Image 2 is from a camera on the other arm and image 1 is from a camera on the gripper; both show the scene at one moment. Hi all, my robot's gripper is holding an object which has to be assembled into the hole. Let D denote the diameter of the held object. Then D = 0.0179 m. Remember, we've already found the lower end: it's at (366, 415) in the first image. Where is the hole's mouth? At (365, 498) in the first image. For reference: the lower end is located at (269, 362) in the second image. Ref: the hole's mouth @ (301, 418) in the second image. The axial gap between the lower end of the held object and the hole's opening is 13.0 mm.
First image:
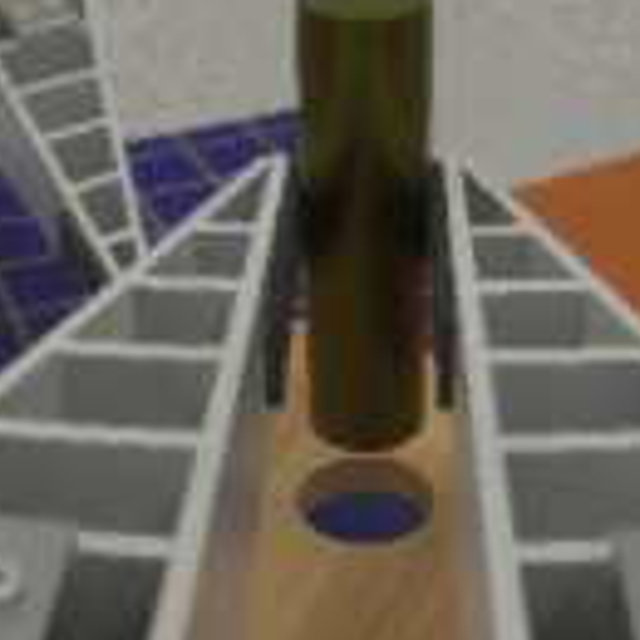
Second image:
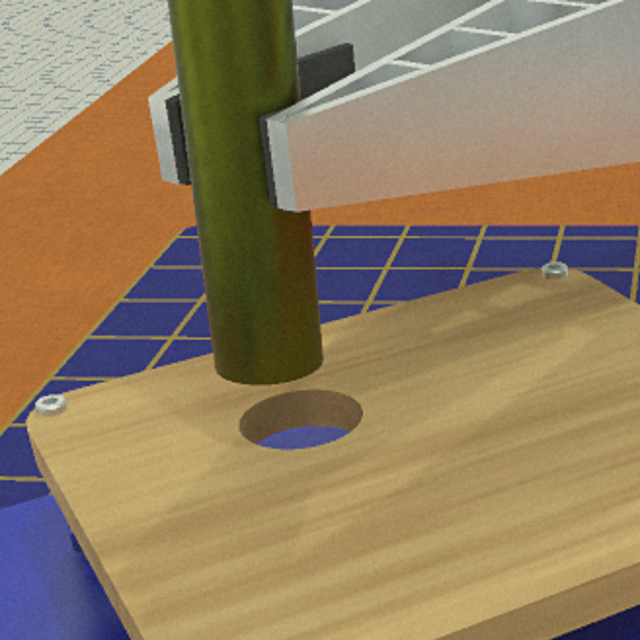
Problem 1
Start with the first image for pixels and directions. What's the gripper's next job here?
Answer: Swing the object's top 3° away from the camera, pivoting on its lower end. Shift the object 5 mm toward the camera. Then push it straight in.
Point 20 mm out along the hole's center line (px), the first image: (365, 398)
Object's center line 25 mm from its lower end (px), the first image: (365, 283)
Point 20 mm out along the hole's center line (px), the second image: (285, 312)
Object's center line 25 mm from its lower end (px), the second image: (253, 216)
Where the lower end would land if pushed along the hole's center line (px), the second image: (279, 430)
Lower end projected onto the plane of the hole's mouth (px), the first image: (367, 478)
